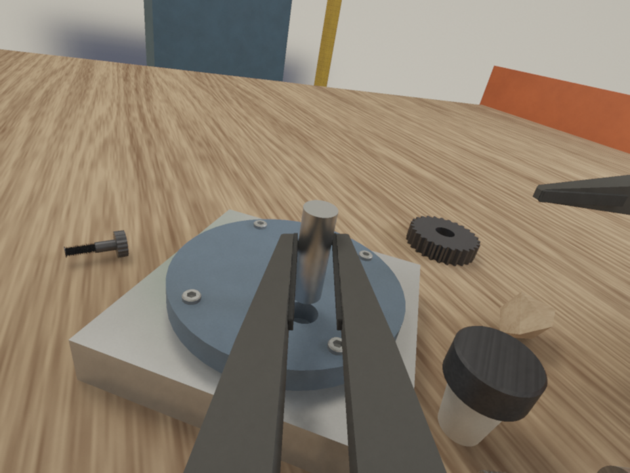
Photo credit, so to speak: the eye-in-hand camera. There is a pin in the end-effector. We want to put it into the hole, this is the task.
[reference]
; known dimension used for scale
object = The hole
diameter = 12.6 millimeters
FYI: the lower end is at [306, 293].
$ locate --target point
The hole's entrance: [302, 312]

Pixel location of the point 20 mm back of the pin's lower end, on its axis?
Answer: [313, 250]

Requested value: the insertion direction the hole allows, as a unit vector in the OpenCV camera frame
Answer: [-0.17, 0.85, 0.49]

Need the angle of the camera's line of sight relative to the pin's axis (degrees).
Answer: 49°

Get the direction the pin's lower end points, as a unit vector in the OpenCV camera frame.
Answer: [-0.14, 0.83, 0.54]

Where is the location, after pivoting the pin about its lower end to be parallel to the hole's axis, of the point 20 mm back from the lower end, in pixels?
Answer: [315, 248]

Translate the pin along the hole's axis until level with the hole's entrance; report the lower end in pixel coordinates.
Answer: [302, 312]

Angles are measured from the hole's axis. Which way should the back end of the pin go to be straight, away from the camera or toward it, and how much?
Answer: Away from the camera, 3 degrees.

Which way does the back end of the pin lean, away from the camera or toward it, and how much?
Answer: Toward the camera, 3 degrees.

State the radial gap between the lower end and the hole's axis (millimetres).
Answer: 0.0 mm
